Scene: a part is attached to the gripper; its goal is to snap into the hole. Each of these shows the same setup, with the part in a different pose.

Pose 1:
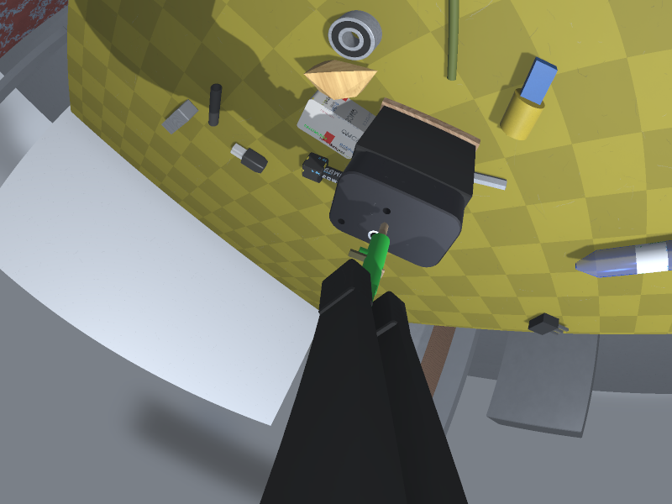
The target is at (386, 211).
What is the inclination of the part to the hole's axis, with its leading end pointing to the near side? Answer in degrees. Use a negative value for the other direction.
-1.8
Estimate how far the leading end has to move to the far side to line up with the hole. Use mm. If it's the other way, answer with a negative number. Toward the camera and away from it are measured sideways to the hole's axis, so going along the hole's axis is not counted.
0.7
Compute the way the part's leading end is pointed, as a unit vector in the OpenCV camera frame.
[0.29, -0.71, 0.64]
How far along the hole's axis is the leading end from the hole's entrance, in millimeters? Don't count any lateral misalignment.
10.2 mm

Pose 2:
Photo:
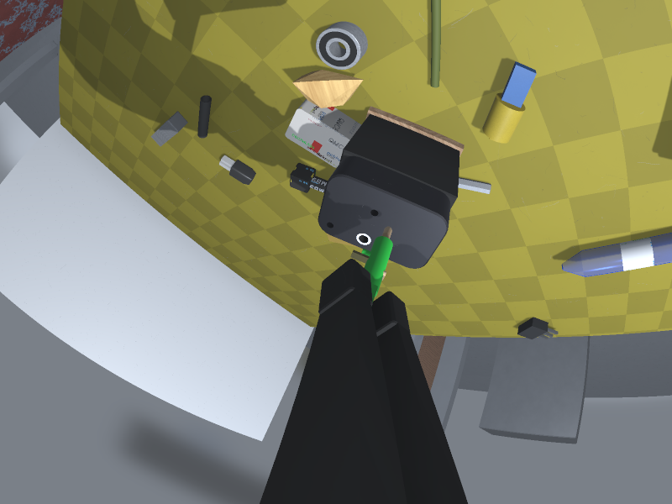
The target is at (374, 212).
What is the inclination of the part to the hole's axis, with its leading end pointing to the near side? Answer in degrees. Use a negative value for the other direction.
0.0
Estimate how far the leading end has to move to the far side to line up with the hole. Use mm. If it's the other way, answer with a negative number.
3.3
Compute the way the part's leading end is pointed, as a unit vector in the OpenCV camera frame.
[0.33, -0.67, 0.66]
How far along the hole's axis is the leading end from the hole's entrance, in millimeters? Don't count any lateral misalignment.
11.2 mm

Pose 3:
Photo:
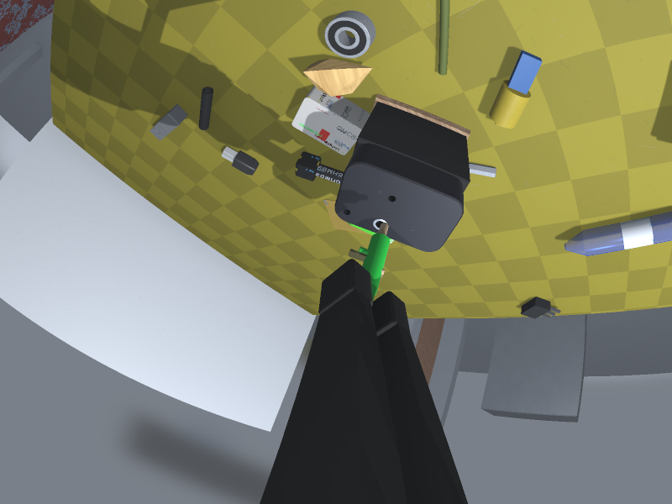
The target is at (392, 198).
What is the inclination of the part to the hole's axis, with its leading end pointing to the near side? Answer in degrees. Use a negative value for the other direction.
0.0
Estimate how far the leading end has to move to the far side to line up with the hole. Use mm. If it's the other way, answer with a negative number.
0.0
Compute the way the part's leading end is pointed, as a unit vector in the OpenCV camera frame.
[0.29, -0.71, 0.64]
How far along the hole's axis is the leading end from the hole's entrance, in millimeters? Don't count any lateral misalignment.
21.1 mm

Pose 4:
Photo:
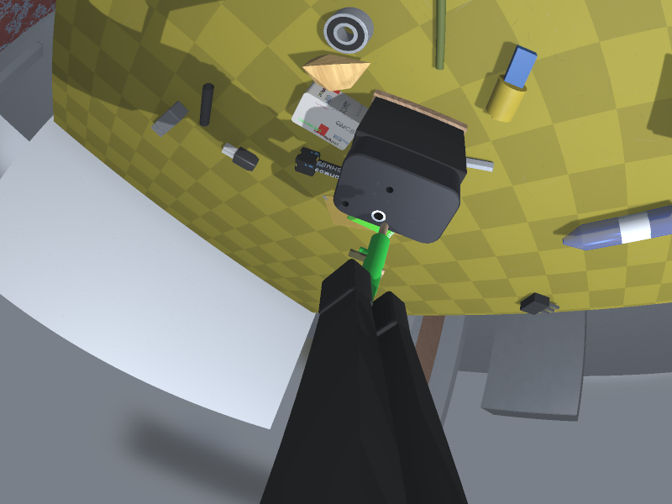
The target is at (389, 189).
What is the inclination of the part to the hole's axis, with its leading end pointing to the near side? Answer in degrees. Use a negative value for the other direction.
0.0
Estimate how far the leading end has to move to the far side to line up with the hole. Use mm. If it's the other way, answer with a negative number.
-1.6
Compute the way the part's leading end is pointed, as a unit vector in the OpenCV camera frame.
[0.29, -0.71, 0.64]
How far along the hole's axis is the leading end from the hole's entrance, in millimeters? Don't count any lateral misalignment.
25.8 mm
